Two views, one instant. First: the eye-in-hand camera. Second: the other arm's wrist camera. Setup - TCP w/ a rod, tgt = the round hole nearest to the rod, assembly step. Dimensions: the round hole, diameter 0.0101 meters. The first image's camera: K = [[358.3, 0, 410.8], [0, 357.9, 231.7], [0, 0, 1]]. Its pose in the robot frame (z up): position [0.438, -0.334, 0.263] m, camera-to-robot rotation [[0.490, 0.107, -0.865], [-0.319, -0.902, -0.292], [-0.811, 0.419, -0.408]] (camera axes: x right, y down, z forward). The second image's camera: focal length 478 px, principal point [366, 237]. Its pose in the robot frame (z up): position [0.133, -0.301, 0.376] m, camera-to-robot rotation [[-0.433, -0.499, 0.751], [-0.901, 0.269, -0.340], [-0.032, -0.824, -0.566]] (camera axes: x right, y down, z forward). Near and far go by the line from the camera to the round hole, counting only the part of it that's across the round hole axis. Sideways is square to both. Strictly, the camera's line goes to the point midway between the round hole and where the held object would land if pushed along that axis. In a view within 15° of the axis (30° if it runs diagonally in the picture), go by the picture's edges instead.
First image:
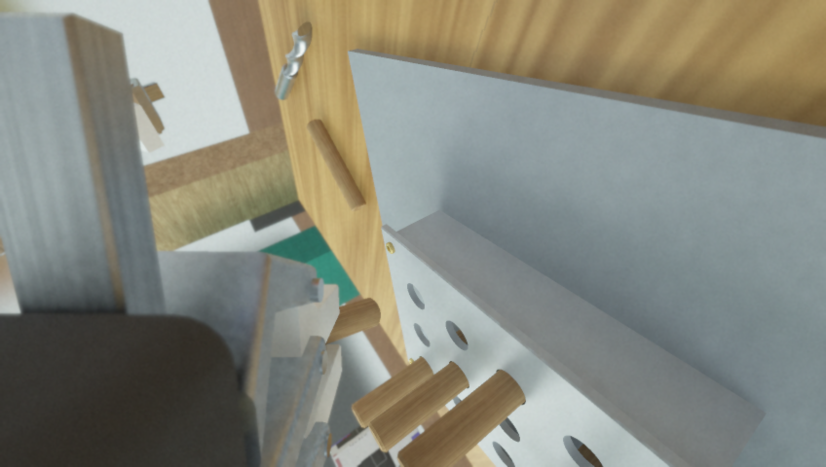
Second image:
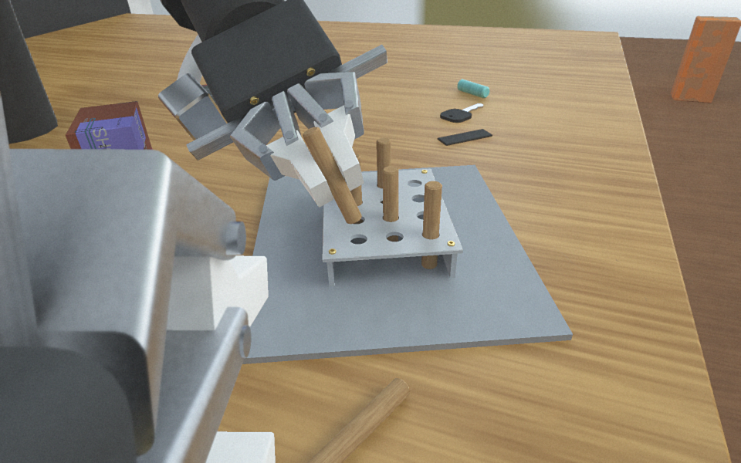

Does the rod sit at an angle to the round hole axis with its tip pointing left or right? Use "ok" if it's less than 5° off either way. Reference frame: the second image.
Right
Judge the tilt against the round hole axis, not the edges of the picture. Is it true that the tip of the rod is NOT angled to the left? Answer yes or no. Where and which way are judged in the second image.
yes
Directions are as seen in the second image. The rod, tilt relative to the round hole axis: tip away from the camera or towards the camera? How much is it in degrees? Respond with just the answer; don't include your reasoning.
4° towards
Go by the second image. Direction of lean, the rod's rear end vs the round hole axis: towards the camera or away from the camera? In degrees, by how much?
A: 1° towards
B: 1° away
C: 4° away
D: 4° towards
C
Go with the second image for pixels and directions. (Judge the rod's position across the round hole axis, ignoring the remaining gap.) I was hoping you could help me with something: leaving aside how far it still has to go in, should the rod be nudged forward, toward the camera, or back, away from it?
back
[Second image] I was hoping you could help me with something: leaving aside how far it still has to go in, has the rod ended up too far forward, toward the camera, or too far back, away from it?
forward
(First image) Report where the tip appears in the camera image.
[373, 311]
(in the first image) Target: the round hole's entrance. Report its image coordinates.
[415, 296]
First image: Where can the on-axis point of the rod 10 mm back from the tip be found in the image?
[346, 320]
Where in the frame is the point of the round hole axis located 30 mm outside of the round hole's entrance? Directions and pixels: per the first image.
[335, 345]
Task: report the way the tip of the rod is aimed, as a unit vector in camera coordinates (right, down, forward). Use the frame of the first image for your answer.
[0.76, -0.14, 0.64]
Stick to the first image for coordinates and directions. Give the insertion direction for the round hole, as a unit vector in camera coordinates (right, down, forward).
[0.81, -0.42, 0.41]
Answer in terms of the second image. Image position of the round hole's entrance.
[358, 239]
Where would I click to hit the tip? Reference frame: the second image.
[354, 219]
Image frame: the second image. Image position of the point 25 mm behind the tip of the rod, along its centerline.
[335, 181]
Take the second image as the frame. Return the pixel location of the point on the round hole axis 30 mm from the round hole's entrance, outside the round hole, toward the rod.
[356, 192]
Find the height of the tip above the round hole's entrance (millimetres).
15
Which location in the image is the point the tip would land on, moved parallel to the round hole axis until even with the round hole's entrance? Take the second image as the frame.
[355, 241]
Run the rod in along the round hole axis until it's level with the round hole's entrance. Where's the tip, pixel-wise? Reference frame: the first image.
[410, 288]
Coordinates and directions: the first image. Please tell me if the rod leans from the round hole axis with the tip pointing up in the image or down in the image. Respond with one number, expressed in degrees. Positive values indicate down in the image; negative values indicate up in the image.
10
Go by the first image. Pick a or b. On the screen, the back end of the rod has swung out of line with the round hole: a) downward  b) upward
b
